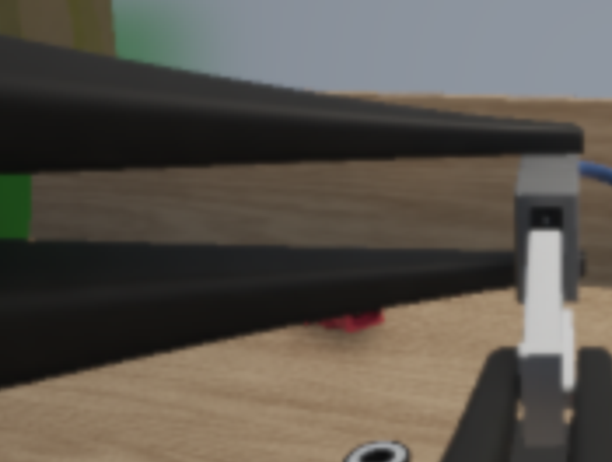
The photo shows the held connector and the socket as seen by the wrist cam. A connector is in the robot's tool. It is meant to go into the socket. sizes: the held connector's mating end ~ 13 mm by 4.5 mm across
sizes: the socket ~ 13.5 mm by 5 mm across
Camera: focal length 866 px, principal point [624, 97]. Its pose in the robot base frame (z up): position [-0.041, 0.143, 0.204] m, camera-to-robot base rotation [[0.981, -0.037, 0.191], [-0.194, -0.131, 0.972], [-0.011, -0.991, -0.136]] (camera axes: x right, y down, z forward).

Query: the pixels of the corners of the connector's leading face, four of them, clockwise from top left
[528, 230], [560, 229], [562, 302], [532, 303]
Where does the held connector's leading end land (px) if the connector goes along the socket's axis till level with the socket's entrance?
[546, 260]
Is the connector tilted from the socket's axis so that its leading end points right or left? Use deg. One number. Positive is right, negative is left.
-2
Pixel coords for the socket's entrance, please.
[546, 249]
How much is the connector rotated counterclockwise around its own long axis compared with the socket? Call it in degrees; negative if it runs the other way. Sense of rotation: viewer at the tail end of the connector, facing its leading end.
1
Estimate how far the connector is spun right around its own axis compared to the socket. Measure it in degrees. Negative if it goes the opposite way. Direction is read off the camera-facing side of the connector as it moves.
-1
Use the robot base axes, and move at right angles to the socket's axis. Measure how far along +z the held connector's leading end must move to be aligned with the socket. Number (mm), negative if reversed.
2
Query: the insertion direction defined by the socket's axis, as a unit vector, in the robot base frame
[0.14, 0.98, 0.11]
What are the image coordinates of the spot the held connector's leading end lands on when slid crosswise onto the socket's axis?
[546, 256]
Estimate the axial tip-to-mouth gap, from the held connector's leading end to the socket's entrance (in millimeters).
2 mm
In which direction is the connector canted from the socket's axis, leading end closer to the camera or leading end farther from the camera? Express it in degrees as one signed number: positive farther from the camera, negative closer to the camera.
-11
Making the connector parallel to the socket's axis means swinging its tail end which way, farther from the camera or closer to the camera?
closer
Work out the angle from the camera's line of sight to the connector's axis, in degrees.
36°
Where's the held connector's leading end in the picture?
[546, 267]
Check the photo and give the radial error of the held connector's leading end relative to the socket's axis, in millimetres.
2 mm
